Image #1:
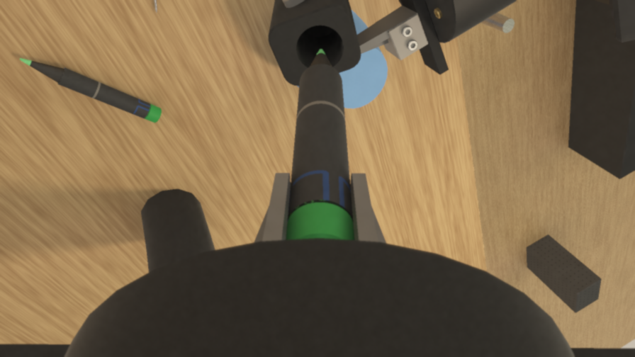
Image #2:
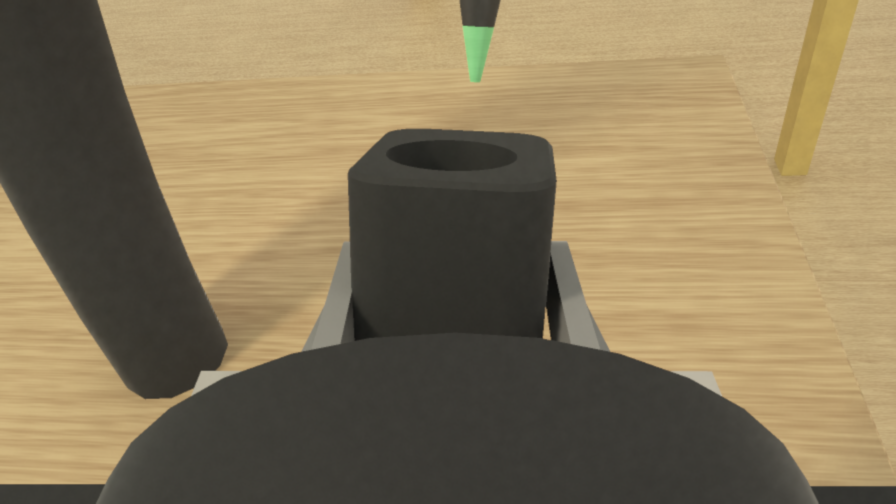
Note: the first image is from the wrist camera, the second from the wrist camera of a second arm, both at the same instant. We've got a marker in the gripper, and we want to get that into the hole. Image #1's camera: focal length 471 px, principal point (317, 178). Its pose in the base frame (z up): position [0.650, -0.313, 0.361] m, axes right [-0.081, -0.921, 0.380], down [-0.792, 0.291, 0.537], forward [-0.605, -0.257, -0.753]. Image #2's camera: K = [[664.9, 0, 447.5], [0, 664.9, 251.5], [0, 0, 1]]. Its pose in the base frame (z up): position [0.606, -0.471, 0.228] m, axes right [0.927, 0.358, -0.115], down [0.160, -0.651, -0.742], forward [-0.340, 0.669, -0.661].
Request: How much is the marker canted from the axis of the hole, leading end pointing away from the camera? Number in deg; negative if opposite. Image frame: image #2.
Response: -1
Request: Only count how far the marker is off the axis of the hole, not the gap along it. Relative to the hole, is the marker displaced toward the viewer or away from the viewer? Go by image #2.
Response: Toward the viewer
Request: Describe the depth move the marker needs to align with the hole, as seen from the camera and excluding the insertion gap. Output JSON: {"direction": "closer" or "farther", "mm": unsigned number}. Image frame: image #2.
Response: {"direction": "farther", "mm": 1.9}
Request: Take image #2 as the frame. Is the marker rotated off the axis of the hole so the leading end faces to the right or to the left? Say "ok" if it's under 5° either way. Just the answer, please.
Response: ok
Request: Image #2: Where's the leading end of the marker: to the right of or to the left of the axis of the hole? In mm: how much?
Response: right, 3.4 mm
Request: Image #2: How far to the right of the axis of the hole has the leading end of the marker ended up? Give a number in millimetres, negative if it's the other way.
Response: 3.4
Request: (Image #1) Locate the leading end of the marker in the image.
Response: (321, 50)
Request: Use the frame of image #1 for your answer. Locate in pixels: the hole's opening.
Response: (319, 48)
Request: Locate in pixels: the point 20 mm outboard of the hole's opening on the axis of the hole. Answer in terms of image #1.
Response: (320, 67)
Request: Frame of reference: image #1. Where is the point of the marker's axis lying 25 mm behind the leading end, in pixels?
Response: (320, 75)
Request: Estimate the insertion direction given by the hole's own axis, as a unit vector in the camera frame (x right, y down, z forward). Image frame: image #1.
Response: [-0.02, -0.61, 0.80]
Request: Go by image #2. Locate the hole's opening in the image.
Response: (451, 154)
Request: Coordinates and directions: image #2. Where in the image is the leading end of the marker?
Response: (475, 81)
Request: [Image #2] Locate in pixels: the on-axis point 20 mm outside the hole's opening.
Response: (455, 26)
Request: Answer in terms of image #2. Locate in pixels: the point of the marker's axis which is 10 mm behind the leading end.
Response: (479, 13)
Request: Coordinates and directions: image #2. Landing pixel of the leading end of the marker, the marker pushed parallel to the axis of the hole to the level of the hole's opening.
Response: (472, 157)
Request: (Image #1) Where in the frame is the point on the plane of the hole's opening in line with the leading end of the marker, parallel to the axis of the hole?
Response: (320, 40)
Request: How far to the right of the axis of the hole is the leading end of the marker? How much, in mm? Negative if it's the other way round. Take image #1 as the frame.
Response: 0.4
